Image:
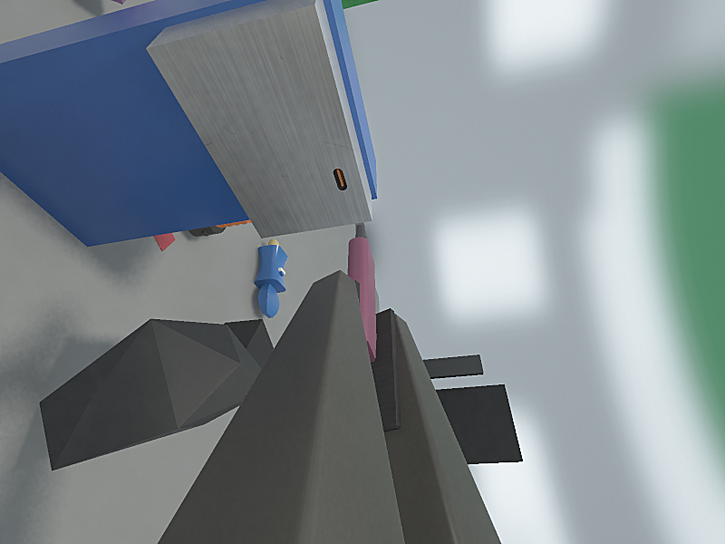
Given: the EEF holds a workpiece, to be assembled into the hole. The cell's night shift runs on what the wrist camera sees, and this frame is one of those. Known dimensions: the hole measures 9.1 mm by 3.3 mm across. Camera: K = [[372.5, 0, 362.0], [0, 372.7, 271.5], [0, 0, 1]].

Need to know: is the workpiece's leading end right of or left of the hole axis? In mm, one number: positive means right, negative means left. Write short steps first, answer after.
Tip at x=362, y=234, hole at x=340, y=179
Gap along the axis ≈ 27.3 mm
Pushed straight in, it lands at x=362, y=175
Its miss has a component of 21.9 px right
Scale that way ≈ 3.0 px/mm
Offset = 21.9 / 3.0 = 7.3 mm
=> 7.3
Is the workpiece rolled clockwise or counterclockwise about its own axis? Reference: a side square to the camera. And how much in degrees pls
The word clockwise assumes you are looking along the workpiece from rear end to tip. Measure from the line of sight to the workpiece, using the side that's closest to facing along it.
counterclockwise, 12°
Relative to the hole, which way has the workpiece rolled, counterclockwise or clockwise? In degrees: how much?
clockwise, 1°
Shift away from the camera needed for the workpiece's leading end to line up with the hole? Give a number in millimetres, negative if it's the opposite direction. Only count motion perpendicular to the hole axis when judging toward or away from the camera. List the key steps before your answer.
Tip at x=362, y=234, hole at x=340, y=179
Gap along the axis ≈ 27.3 mm
Pushed straight in, it lands at x=362, y=175
Its miss has a component of 4.8 px closer to the camera
Scale that way ≈ 2.47 px/mm
Offset = 4.8 / 2.47 = 1.9 mm
=> 1.9
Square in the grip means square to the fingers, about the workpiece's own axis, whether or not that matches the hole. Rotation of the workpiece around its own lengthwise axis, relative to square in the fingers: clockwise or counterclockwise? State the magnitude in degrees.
clockwise, 25°
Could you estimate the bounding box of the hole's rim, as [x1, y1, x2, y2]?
[333, 168, 347, 190]
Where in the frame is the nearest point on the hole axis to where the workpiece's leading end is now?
x=336, y=238
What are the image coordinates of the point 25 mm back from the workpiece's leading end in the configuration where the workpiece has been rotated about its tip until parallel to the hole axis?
x=361, y=307
